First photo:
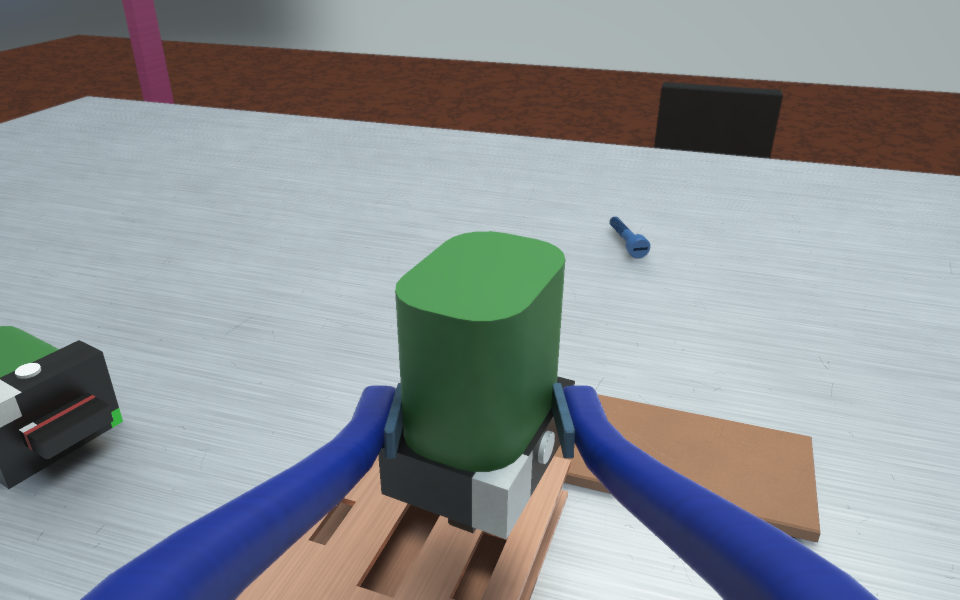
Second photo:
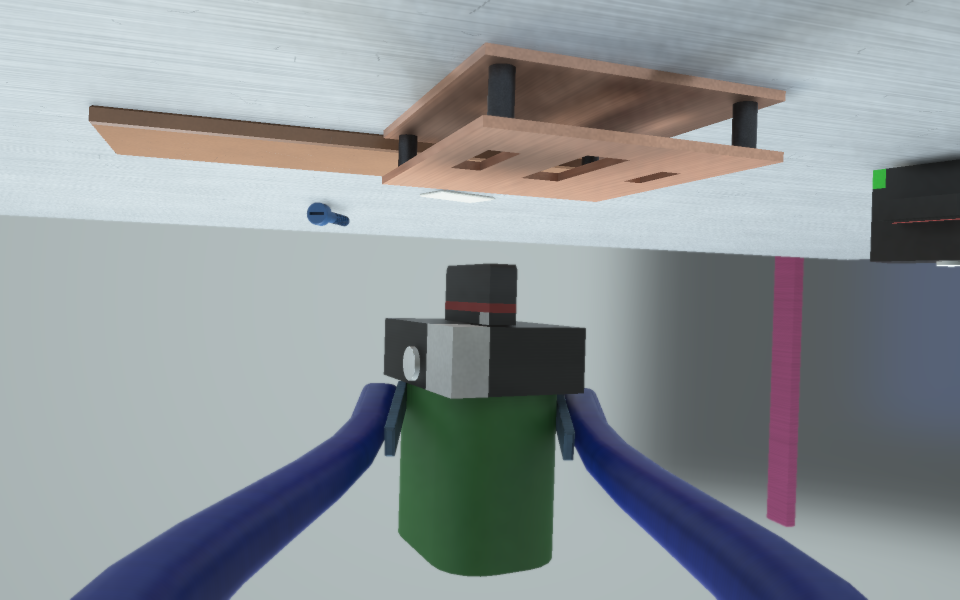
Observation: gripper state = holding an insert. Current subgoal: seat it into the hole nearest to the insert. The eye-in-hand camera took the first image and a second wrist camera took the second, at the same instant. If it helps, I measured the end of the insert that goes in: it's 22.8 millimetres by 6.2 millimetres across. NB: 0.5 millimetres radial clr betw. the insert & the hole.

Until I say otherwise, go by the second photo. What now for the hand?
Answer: Twist the insert 5 degrees counterclockwise, as seen from its back end. Then slide it straight in.
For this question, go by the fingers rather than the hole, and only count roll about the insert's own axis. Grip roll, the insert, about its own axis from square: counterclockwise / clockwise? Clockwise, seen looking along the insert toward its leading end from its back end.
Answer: clockwise
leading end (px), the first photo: (481, 498)
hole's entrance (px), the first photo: (480, 565)
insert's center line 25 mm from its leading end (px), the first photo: (482, 414)
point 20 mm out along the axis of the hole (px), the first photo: (481, 507)
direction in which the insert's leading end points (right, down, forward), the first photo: [0.00, 0.87, 0.49]
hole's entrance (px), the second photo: (483, 161)
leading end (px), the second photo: (480, 265)
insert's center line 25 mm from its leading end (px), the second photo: (476, 379)
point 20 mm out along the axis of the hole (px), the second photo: (481, 252)
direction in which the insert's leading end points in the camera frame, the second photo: [0.03, -1.00, -0.01]
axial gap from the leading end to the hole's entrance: 2.3 cm
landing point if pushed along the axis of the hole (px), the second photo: (483, 161)
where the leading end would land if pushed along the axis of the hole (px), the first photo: (481, 564)
